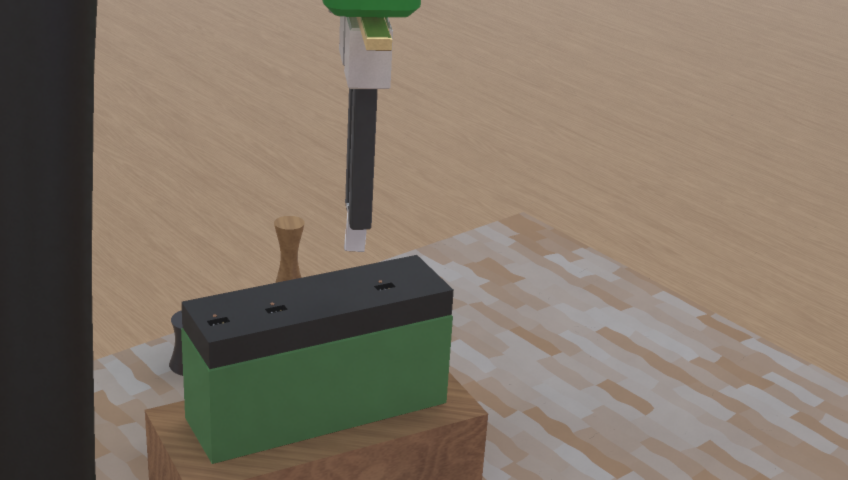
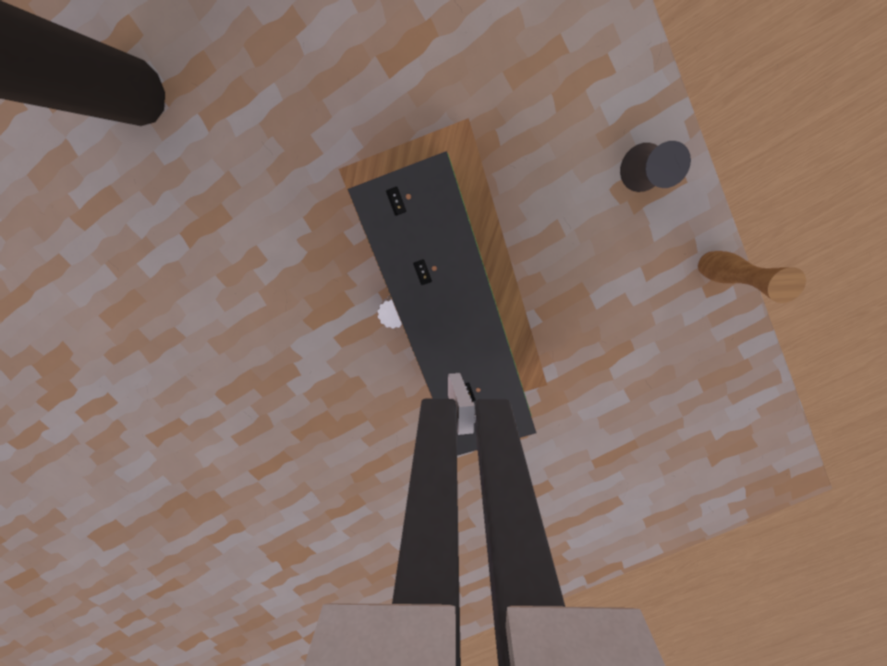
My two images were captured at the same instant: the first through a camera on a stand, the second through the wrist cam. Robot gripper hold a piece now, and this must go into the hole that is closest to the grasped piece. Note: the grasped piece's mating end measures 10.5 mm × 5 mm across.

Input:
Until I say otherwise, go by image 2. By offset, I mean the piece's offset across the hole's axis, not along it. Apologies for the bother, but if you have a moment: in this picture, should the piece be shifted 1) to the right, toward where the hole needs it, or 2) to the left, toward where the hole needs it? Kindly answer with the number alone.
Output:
1
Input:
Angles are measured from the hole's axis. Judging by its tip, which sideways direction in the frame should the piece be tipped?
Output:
Right
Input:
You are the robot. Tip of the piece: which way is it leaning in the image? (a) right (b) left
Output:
b
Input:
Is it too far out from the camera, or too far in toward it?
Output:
Too far in toward the camera, 18.4 mm.
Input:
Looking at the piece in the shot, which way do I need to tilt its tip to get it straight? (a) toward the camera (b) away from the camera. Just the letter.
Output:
b
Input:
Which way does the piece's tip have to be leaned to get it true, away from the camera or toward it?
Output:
Away
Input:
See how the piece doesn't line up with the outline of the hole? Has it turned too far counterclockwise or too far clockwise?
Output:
clockwise
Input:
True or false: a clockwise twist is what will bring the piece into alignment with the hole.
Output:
False
